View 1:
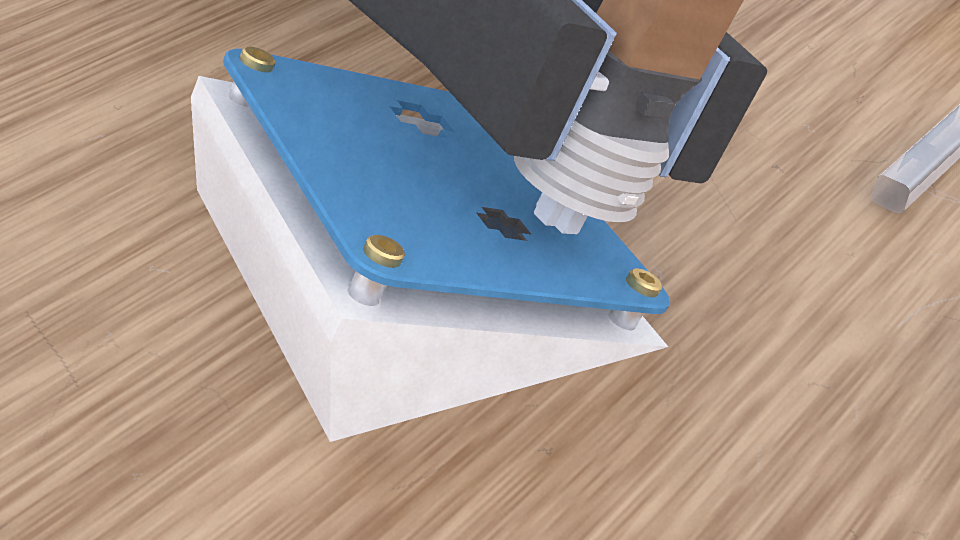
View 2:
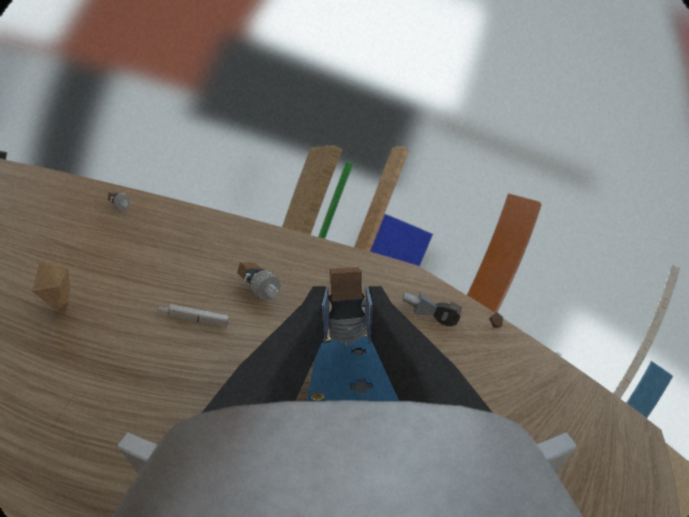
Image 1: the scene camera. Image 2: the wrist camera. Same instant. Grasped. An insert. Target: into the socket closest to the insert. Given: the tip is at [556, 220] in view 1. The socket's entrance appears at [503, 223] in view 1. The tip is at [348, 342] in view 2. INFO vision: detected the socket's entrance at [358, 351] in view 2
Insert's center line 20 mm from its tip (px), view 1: [612, 115]
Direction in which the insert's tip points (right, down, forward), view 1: [-0.41, 0.81, 0.42]
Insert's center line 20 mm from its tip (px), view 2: [346, 313]
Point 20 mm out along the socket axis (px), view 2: [358, 322]
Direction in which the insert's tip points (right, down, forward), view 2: [0.04, 0.97, 0.23]
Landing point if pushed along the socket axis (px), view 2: [348, 348]
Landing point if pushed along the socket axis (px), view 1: [545, 241]

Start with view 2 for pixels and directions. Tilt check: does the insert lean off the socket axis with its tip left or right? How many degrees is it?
0 degrees

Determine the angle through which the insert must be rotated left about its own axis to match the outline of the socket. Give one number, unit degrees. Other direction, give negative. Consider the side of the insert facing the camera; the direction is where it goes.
8

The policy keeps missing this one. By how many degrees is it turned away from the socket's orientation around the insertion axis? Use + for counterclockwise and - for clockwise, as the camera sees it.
8°

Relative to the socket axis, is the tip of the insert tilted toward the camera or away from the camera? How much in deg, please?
0 degrees

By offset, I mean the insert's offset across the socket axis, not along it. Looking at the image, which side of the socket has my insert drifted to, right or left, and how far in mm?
Left, 6.4 mm

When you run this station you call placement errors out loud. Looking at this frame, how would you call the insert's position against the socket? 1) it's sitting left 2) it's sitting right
1

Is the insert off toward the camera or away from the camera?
away from the camera

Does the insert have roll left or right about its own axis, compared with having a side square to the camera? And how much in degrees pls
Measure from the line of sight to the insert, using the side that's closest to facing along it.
Hard to tell from this view: somewhere between 26 degrees left and 11 degrees right. I'd look again from closer, or from another side.

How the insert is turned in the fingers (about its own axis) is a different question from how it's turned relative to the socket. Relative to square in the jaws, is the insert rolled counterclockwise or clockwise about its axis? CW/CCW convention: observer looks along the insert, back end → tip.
Counterclockwise

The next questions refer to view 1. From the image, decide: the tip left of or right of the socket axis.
Right

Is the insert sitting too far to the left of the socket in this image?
No
